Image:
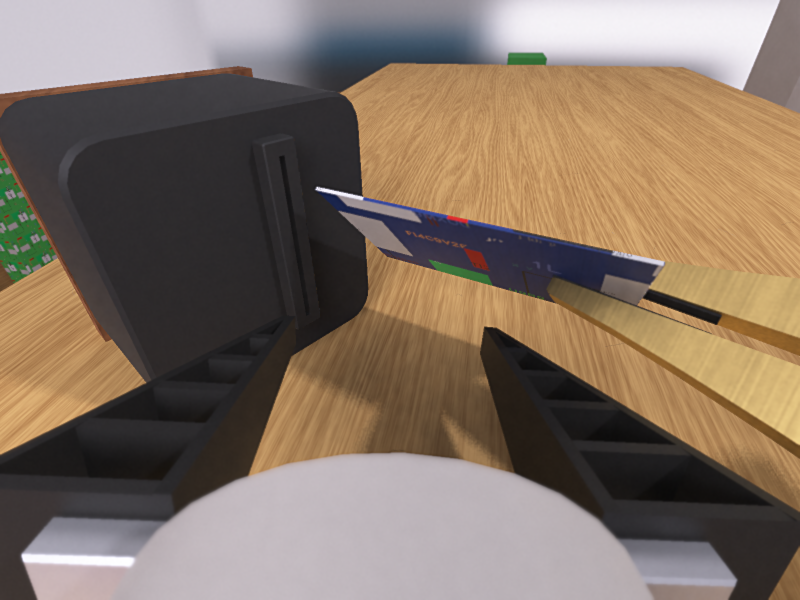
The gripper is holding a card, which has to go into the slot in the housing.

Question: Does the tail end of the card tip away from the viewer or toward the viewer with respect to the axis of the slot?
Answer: away
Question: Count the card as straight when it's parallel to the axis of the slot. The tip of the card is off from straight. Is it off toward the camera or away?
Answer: toward
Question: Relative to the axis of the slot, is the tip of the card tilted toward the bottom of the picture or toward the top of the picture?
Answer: down
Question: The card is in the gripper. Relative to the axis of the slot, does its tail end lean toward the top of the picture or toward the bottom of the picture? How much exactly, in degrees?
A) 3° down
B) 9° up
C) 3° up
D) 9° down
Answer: B
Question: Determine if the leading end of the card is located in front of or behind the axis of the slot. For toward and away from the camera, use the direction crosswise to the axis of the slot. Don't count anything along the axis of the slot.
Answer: behind
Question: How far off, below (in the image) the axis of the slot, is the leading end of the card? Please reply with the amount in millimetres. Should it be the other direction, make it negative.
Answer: -13.4
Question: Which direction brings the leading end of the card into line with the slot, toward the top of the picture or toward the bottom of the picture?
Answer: down
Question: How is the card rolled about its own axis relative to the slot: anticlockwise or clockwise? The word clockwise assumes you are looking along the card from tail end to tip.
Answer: anticlockwise
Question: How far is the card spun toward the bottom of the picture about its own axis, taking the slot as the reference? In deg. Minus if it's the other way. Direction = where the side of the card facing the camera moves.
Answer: 43
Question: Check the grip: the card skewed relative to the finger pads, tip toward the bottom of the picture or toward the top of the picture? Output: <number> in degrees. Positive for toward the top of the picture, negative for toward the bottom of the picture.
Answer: -10
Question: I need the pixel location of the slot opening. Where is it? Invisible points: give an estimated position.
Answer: (296, 244)
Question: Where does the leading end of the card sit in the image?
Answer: (357, 227)
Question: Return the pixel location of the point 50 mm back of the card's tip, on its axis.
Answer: (502, 264)
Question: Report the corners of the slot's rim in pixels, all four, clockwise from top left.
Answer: (279, 158), (284, 157), (310, 312), (306, 314)
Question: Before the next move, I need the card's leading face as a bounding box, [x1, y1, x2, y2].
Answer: [317, 189, 386, 255]
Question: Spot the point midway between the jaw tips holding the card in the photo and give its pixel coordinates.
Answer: (559, 272)
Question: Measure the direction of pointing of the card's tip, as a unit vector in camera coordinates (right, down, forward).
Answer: [-0.87, -0.27, 0.41]
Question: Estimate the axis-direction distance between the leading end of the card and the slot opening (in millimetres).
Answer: 4.4 mm
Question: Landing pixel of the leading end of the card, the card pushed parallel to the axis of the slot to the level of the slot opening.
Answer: (348, 223)
